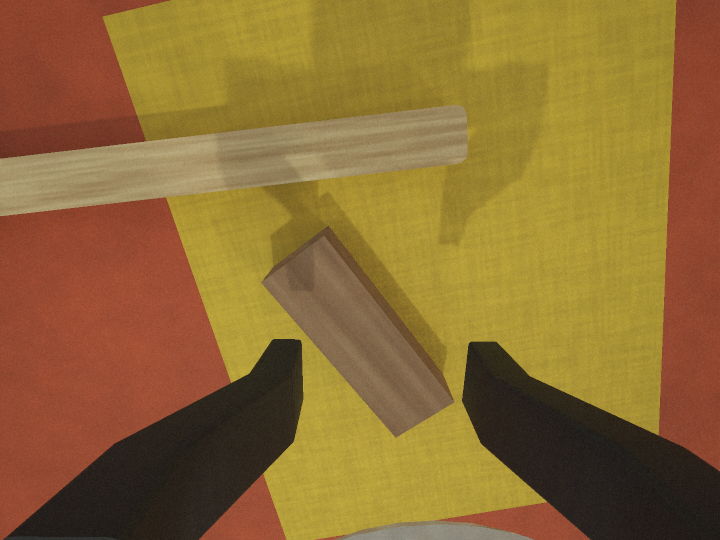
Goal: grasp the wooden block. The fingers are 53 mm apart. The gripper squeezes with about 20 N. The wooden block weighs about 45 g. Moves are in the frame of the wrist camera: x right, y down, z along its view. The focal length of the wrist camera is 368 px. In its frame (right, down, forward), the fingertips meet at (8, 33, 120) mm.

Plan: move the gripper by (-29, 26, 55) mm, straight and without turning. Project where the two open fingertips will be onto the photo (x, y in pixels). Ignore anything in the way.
(260, 394) and (371, 395)

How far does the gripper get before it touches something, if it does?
About 59 mm

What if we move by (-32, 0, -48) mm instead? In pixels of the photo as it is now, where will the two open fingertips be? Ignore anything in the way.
(99, 440) and (373, 442)

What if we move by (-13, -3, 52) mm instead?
(291, 333) and (404, 334)

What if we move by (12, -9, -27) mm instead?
(332, 363) and (540, 365)

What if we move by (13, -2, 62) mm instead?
(347, 331) and (454, 333)
